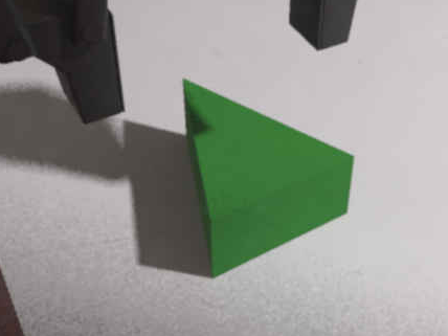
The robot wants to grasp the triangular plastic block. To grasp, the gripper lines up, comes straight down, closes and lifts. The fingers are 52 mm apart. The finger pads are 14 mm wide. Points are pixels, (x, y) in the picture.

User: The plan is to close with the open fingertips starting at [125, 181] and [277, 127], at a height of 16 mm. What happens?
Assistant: It's held firmly, and lifts cleanly.
